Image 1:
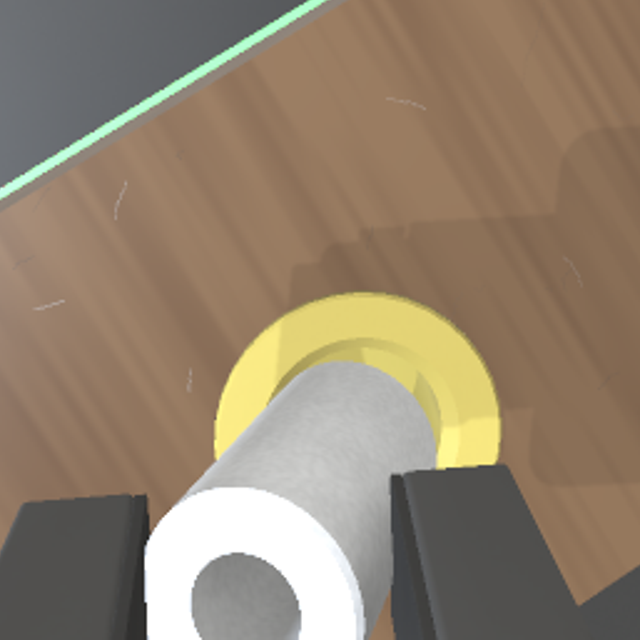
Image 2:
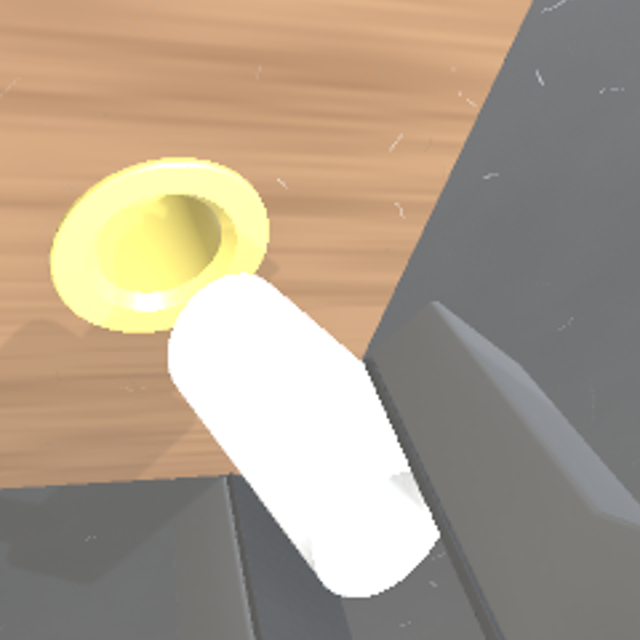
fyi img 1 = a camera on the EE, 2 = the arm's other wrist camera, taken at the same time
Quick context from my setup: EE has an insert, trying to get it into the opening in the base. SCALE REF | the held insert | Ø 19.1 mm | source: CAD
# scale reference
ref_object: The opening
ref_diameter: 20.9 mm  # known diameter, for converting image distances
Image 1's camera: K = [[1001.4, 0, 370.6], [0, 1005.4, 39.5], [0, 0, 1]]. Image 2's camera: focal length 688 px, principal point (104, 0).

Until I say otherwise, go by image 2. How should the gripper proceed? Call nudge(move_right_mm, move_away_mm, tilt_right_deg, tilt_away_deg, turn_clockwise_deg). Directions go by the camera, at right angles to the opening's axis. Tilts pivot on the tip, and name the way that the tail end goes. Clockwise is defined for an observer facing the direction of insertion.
nudge(-5.1, -3.2, -18, 10, 0)
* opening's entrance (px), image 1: (360, 437)
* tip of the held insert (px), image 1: (349, 449)
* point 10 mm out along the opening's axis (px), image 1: (369, 475)
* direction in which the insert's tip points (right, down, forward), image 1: [0.25, -0.03, 0.97]
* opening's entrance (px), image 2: (162, 254)
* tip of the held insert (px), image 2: (227, 337)
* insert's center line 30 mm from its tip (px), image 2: (391, 513)
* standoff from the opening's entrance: 15 mm
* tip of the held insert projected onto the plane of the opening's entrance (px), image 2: (197, 257)
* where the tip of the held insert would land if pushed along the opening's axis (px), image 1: (339, 394)

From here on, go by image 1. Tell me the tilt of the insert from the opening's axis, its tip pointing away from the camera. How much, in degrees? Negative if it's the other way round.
5

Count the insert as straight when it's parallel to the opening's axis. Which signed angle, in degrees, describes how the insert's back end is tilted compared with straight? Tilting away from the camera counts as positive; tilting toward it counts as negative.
-5°
